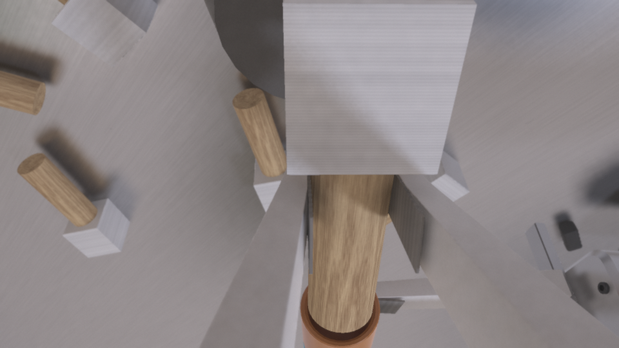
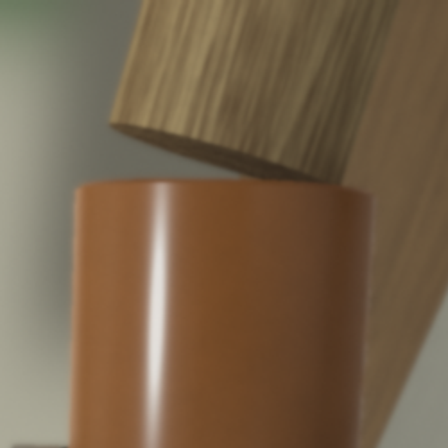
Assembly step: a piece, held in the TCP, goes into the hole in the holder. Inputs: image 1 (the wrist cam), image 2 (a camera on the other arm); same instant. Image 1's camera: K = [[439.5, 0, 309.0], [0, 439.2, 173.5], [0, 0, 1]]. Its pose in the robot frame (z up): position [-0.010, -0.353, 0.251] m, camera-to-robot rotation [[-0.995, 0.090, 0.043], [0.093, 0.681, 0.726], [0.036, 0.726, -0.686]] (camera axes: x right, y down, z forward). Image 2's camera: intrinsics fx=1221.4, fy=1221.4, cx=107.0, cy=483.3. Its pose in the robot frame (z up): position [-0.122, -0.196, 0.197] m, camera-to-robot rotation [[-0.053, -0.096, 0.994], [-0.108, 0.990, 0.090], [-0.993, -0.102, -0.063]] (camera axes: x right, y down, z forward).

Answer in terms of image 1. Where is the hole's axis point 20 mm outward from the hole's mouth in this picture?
[342, 280]
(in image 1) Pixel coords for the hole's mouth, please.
[340, 306]
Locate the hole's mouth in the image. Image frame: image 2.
[224, 190]
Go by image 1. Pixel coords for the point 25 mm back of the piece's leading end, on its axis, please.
[344, 251]
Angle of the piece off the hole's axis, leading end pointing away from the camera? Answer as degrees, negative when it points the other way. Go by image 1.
-14
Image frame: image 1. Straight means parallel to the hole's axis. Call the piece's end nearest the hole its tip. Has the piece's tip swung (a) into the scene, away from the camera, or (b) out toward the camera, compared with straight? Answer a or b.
b
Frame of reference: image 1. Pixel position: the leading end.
[340, 303]
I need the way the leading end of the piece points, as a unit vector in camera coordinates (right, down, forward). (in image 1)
[-0.01, 0.80, 0.60]
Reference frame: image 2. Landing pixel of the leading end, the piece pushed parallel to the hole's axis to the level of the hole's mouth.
[221, 190]
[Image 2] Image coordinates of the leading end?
[223, 159]
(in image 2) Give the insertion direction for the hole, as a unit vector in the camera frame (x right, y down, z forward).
[-0.03, 0.99, 0.16]
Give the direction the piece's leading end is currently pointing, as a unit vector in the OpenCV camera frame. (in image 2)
[-0.28, 0.94, 0.19]
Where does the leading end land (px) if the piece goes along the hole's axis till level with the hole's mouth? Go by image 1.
[340, 307]
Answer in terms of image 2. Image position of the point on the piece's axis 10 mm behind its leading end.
[256, 46]
